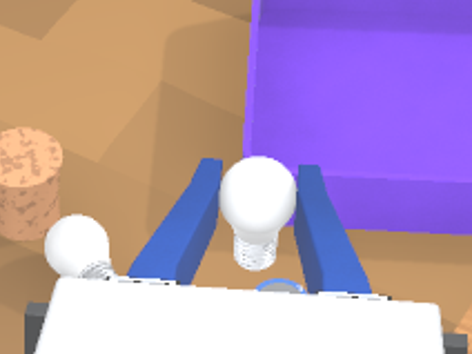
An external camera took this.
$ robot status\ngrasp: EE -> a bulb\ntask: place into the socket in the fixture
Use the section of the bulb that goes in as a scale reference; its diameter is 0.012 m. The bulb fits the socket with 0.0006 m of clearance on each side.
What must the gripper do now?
Swing the bulb's upper end 3.1° away from the camera, pivoting on its lower end. Move the bulb 7.9 mm right and 1.7 mm toward the camera. Then push it straight in.
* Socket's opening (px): (279, 300)
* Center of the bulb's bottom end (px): (254, 254)
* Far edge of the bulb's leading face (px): (256, 238)
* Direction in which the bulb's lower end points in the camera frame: [0.07, 0.57, 0.82]
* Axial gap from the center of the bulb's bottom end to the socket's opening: 16.8 mm
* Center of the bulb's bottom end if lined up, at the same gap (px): (283, 261)
